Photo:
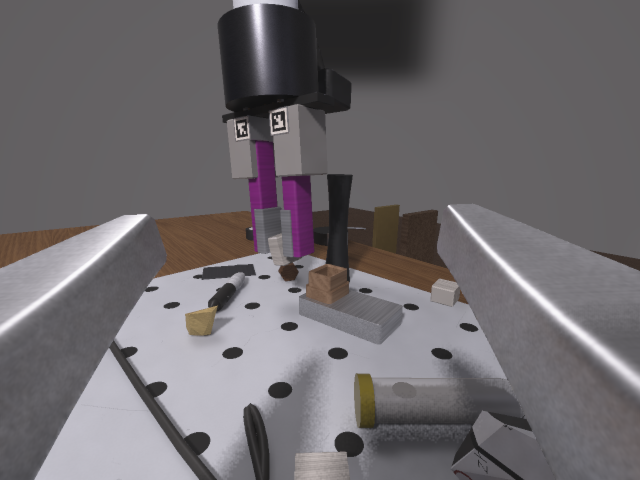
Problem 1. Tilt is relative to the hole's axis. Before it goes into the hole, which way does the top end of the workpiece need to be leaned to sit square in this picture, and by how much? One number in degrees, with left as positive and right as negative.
-14.8°
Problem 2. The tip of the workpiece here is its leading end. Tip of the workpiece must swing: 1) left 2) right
1
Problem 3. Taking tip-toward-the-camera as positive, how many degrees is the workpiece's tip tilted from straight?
4.5 degrees
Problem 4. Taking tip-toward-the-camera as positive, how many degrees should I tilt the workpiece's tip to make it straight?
-4.5 degrees
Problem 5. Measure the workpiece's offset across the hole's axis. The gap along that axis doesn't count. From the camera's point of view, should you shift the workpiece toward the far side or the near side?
The near side
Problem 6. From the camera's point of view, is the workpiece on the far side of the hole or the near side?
The far side
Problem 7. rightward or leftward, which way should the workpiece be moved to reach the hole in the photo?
rightward
